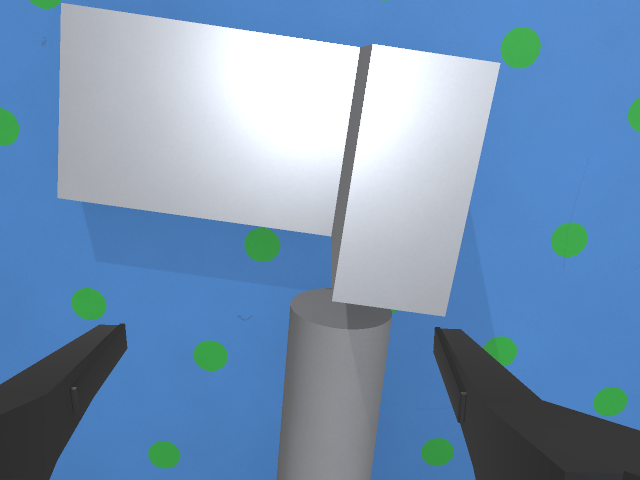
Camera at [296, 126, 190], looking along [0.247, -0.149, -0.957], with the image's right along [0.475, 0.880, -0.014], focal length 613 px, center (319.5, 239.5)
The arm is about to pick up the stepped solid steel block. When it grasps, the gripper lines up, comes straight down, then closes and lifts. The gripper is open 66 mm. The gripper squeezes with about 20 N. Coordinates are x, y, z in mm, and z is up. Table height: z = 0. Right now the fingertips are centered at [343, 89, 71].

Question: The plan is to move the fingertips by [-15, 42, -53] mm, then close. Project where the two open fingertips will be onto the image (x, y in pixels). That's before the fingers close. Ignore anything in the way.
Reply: [282, 147] and [517, 149]

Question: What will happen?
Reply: It's held firmly, and lifts cleanly.

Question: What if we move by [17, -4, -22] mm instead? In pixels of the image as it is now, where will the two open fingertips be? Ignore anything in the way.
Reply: [175, 357] and [431, 360]

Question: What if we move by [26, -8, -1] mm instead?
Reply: [161, 441] and [449, 445]

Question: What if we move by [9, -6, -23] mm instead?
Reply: [155, 335] and [413, 338]

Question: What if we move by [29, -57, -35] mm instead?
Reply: [58, 445] and [282, 448]
